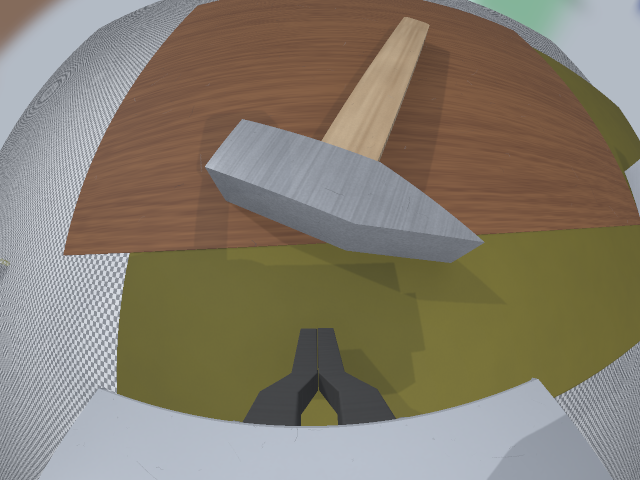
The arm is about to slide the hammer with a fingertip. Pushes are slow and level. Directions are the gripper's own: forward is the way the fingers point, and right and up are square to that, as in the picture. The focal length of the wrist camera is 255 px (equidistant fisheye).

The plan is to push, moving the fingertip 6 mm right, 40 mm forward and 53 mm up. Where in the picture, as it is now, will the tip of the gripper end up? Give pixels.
[326, 190]

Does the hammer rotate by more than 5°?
No

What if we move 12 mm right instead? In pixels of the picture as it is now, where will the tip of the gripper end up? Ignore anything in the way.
[347, 336]

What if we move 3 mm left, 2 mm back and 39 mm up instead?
[307, 246]
